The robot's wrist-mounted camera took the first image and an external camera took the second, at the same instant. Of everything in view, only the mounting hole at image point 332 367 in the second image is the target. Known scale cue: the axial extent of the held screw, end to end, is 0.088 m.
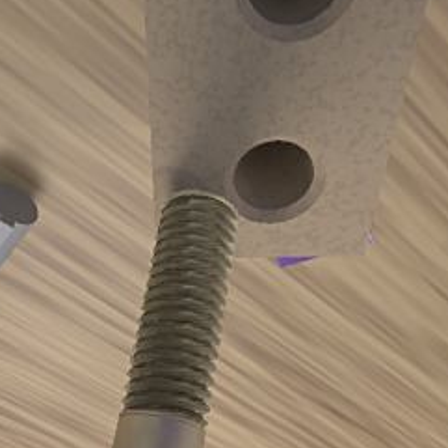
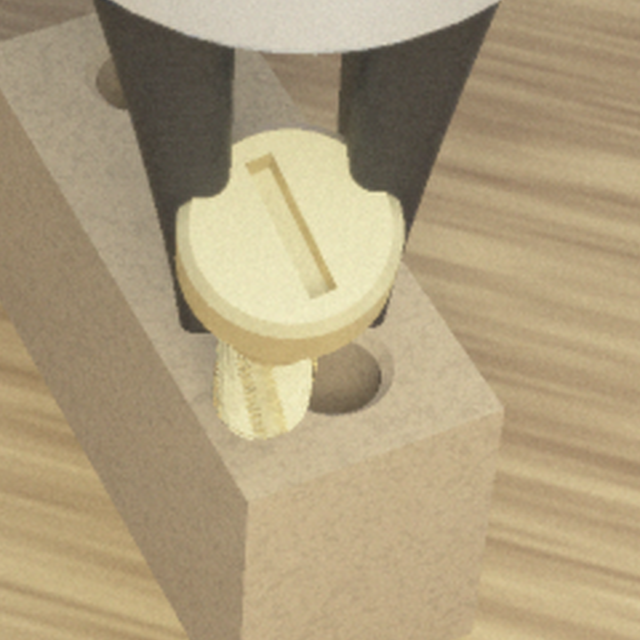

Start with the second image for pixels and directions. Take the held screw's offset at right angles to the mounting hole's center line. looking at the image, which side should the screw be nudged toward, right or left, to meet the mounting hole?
right
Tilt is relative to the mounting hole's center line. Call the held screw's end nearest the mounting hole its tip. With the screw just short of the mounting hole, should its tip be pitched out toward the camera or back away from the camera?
Out toward the camera
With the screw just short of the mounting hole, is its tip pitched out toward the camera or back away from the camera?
Back away from the camera
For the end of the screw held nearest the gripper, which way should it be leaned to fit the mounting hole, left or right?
left
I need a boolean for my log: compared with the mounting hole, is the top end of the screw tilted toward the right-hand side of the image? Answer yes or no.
yes
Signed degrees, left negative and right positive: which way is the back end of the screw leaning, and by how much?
+2°
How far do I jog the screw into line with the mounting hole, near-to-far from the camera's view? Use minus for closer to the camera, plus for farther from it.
+10 mm
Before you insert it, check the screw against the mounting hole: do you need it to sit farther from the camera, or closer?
Farther
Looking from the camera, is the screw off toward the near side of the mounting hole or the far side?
Near side
